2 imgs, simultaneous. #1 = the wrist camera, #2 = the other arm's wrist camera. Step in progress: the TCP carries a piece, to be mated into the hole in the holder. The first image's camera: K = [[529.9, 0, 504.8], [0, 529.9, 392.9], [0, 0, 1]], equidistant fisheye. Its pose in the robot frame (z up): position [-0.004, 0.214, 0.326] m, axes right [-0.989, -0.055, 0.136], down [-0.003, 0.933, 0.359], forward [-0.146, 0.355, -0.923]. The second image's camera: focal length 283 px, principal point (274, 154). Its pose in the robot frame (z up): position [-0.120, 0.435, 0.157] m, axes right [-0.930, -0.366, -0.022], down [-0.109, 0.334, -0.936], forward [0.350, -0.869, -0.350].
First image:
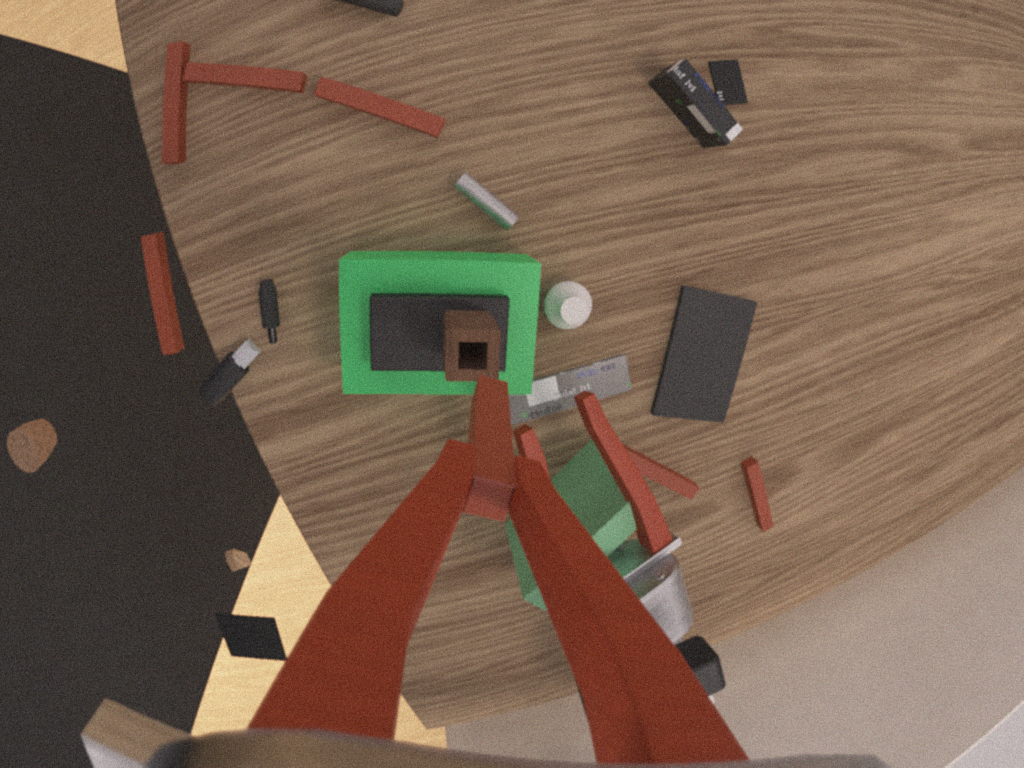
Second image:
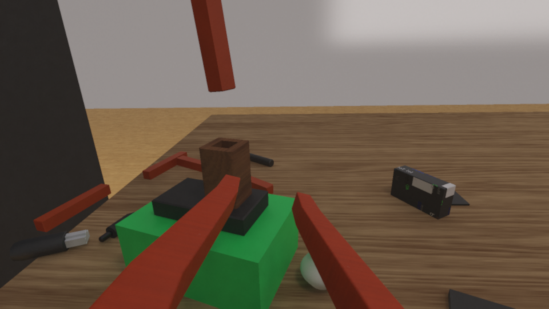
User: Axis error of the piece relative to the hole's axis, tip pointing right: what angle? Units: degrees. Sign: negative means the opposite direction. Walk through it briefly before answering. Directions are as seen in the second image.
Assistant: Tip at (222, 90)
30 mm back along its center line: (212, 36)
If it were straight, that would be at (217, 36)
The difference has a component of 5.2 px left
At about 1.81 px/mm, that's 5.2 / 1.81 = 2.9 mm
Its tail end leans asin(2.9 / 30) = 6° that way, so its tip points right
Answer: 6

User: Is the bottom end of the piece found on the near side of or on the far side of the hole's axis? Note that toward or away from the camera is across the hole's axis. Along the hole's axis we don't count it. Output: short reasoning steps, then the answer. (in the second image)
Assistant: The second image: tip at (222, 90), hole at (224, 144)
The first image: tip at (489, 390), hole at (472, 355)
Let g be the gap along the axis, d the offset away from the second image's camera, and s the offset to the right in the second image
s ≈ 1.4 mm
In the second image it looks 32.0 mm out along the axis: 0.95 g + 0.31 d = 32.0
In the first image it looks 14.9 mm out along the axis: 0.3 g - 0.92 d - 0.26 s = 14.9
Solving: g = 35.3 mm, d = -5.1 mm
Answer: near side

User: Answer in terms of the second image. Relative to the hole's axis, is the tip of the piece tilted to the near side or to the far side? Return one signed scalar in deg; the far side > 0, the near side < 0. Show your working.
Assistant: If it were straight, the piece would be seen about 83° from end-on
It's seen about 86° from end-on
Its tail end leans 86 - 83 = 3° to the far side, so its tip points to the near side
Answer: -3

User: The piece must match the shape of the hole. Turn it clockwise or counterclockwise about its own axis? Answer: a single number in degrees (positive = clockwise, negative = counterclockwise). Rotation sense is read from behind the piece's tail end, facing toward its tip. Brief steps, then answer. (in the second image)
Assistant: Across its tip, its midline runs from (216, 91) to (228, 89)
Matched to the hole, that would run from (217, 91) to (226, 89)
So it's rolled about 13° clockwise
Answer: -13

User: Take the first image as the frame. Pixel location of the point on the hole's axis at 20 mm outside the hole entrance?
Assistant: (476, 370)

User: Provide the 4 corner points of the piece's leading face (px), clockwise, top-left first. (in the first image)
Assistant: (480, 375), (505, 382), (498, 405), (473, 399)

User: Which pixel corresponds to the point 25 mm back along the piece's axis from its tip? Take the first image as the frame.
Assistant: (489, 416)

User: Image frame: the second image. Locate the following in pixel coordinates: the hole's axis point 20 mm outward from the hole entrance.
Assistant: (222, 114)

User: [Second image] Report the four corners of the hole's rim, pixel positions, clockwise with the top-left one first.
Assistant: (210, 146), (221, 140), (238, 142), (228, 148)

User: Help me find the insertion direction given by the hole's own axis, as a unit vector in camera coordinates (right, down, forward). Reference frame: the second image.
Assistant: [0.02, 0.94, 0.35]

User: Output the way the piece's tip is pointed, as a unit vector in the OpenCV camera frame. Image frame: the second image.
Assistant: [0.13, 0.94, 0.31]

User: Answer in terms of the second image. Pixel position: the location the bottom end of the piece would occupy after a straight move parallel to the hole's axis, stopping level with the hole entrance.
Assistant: (227, 146)

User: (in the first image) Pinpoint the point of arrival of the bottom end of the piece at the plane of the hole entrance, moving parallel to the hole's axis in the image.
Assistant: (481, 363)

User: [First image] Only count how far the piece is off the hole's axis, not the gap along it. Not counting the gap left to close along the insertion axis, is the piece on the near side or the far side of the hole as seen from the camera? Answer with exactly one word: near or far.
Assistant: far

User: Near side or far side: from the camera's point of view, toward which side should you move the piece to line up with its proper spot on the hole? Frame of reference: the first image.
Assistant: Near side

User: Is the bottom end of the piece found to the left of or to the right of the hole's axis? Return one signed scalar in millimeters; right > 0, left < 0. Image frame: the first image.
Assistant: 2.6

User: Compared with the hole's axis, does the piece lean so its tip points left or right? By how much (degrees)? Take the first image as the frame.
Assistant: 6° right

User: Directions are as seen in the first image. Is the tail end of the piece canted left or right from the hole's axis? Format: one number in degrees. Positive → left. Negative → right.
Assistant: 6
